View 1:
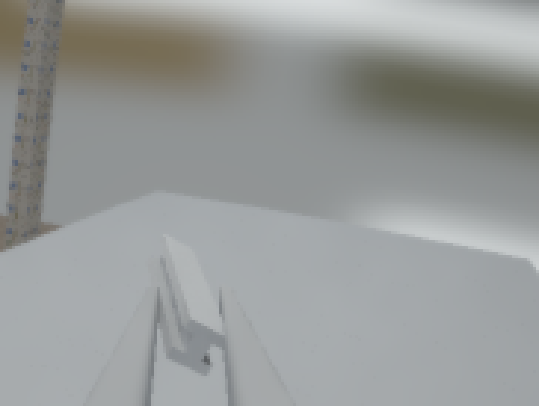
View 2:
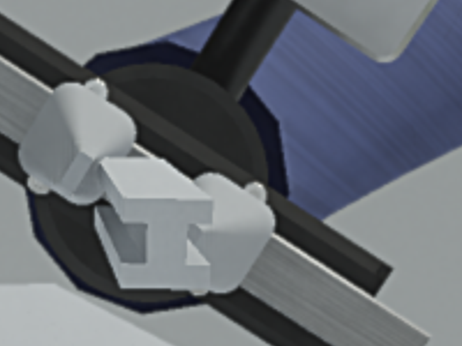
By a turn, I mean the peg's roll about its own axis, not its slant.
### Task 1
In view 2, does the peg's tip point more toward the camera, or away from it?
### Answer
Toward
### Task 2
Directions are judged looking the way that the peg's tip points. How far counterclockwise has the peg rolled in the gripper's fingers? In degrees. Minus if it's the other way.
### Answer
-31
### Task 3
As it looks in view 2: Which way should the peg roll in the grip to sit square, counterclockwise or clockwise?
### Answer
Clockwise
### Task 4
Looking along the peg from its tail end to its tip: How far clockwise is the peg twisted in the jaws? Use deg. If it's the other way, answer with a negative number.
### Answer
31
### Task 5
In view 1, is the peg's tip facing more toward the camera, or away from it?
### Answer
Away
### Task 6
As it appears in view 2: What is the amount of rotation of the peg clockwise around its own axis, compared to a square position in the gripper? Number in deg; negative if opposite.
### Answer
-31
